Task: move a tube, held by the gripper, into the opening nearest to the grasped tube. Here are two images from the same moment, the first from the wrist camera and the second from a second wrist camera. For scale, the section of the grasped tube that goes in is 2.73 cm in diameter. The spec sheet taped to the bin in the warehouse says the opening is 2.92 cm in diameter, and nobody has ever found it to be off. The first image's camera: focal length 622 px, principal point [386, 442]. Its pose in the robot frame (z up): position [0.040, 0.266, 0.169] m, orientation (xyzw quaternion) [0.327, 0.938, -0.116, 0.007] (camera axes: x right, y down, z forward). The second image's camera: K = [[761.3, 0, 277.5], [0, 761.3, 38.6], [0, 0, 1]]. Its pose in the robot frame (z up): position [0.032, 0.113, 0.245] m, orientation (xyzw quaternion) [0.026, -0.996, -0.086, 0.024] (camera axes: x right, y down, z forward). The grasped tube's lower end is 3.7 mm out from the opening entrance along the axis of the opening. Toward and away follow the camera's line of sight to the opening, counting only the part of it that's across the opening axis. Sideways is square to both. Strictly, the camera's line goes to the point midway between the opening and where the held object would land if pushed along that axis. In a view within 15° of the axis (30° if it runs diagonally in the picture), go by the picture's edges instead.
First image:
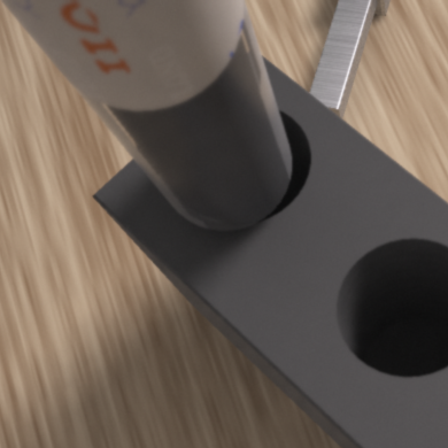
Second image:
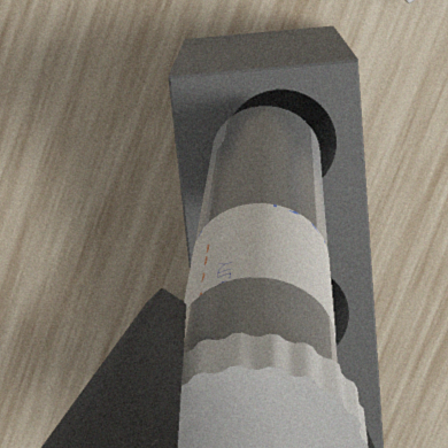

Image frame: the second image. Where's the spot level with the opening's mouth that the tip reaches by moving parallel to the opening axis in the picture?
[265, 148]

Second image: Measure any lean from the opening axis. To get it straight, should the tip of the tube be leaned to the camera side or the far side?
Lean it 10.7° to the far side.

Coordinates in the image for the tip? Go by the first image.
[226, 167]

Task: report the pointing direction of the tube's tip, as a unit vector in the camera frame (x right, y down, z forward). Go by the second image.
[0.01, -0.36, 0.93]

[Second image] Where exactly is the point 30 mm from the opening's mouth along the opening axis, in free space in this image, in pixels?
[287, 185]

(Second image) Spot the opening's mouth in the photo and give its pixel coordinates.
[280, 143]

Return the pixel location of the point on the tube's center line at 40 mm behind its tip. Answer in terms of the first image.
[153, 31]

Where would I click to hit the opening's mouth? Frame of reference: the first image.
[243, 163]

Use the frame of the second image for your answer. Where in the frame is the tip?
[266, 152]

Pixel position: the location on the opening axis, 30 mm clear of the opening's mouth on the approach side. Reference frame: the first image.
[186, 45]

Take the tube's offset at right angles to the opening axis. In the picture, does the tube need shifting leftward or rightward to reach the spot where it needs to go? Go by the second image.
It needs shifting rightward.

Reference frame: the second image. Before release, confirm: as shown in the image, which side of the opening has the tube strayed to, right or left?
Left

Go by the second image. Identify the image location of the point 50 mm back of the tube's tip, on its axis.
[259, 281]

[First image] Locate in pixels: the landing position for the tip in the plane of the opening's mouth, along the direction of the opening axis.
[232, 178]

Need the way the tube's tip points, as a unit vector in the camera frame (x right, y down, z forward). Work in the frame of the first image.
[0.00, 0.04, 1.00]

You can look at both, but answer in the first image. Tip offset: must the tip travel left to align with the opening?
no

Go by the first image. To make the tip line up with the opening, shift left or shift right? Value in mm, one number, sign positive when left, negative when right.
-3.5
